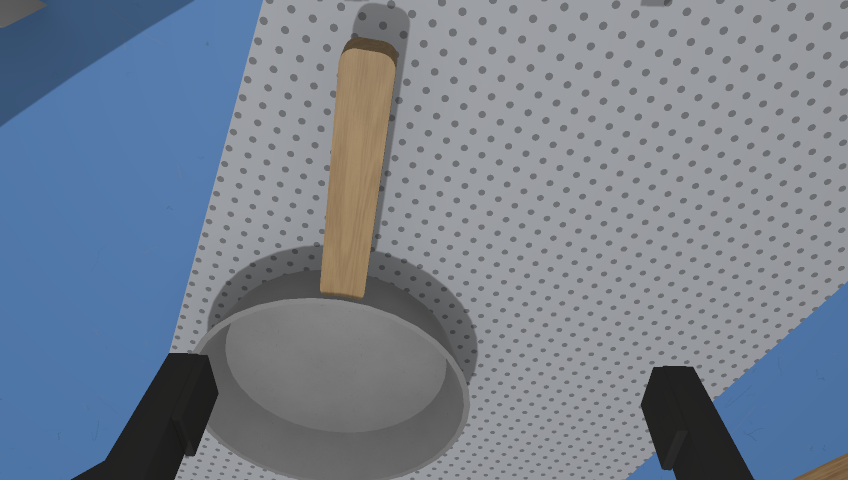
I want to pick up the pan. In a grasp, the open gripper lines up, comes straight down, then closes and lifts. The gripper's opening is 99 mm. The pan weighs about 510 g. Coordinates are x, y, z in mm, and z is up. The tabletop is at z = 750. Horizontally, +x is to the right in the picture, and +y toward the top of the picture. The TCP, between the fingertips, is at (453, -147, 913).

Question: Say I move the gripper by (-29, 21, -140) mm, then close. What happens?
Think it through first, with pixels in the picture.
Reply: Open fingertips: (240, 69) and (488, 74)
Their height above the table: 23 mm
Way in: clear.
The fingers overlap it by 8 mm from their tips.
Width at the pads: 23 mm
Once gripped, the pads press on it about 5° from head-on.
Weight: about 510 g
Center of mass: (336, 361), 183 mm horizontally from the middle of where it's gripped
That's more twist than the pads can resist.
Answer: It swings in the fingers, since they grip too far from its center of mass.
